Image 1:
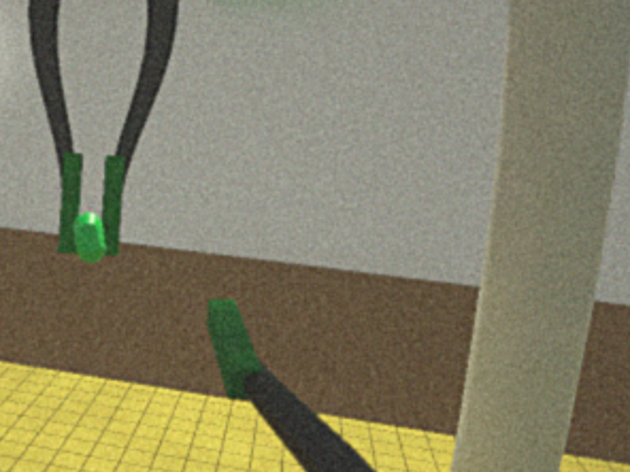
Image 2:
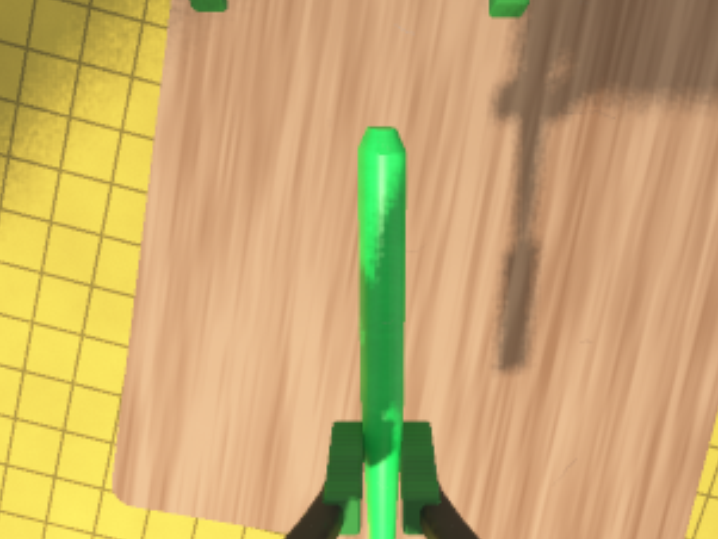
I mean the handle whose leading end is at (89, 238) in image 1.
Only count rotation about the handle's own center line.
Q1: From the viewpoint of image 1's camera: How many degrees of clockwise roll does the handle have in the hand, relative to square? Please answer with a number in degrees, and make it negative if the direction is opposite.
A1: -11
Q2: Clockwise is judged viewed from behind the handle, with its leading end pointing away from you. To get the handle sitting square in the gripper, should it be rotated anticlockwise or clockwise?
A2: Anticlockwise
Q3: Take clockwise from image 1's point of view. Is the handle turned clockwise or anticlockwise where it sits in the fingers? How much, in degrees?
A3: Anticlockwise, 11 deg
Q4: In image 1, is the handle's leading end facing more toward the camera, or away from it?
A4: Toward
